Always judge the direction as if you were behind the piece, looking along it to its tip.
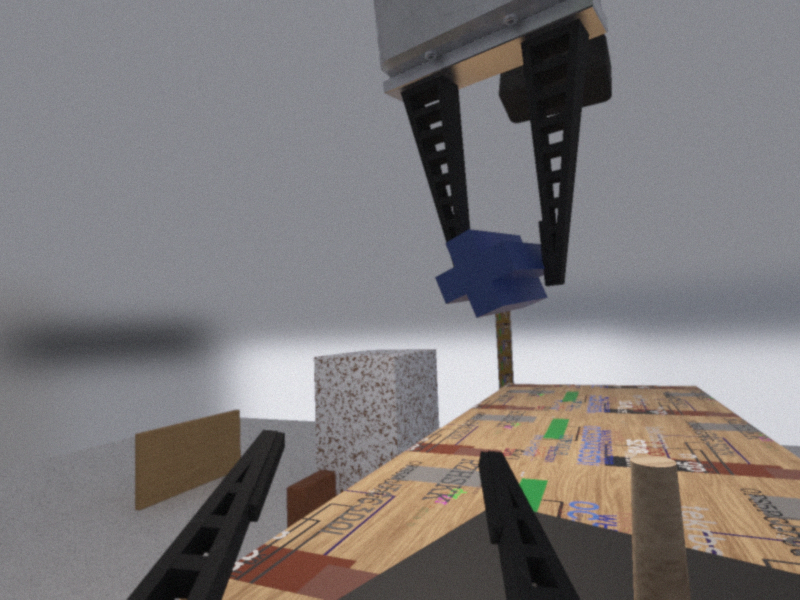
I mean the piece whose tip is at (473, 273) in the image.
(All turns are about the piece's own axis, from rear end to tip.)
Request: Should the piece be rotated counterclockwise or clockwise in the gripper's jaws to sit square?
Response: counterclockwise

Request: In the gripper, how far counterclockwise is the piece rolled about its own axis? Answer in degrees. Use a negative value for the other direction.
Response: -19
